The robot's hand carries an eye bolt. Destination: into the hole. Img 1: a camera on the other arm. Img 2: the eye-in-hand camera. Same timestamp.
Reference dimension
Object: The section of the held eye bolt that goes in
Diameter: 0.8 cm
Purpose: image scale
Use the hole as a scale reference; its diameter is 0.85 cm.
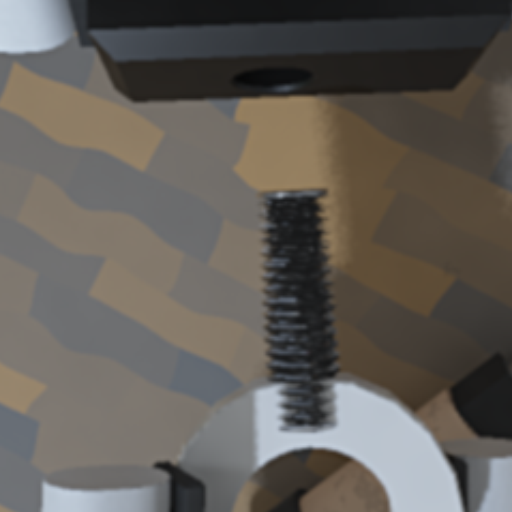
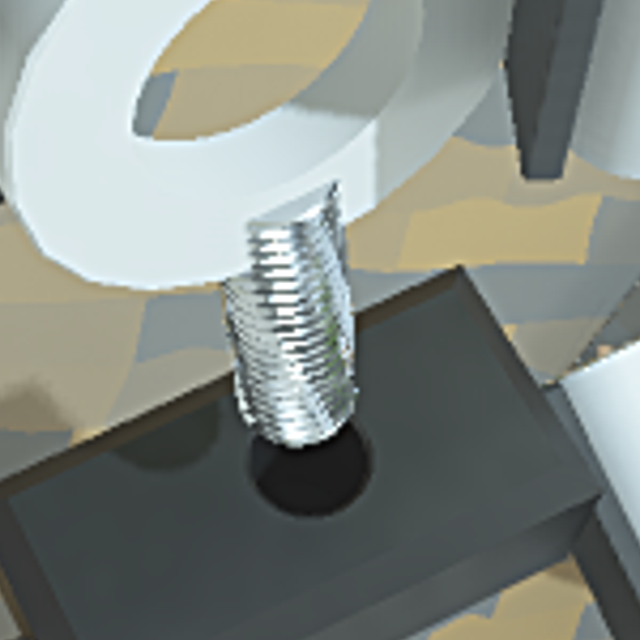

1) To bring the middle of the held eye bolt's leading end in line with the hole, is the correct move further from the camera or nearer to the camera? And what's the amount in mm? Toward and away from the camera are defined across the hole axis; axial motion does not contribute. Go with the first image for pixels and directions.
Nearer, 0.4 mm
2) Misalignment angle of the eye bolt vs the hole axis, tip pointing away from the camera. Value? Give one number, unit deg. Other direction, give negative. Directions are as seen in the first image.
-11
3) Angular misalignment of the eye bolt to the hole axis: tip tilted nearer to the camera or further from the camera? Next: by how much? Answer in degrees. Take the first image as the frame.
Nearer, 11 degrees
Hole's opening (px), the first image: (273, 80)
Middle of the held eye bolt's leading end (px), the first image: (292, 190)
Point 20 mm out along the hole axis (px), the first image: (282, 266)
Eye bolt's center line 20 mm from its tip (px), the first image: (303, 383)
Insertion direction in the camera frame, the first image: [-0.04, -0.97, 0.26]
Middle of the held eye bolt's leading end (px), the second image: (296, 397)
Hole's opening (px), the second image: (308, 457)
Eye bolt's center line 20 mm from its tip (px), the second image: (276, 215)
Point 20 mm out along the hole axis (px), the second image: (325, 343)
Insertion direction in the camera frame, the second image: [0.03, 0.39, 0.92]
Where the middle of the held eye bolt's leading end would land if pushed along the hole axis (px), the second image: (288, 461)
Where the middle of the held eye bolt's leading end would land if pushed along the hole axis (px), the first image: (286, 80)
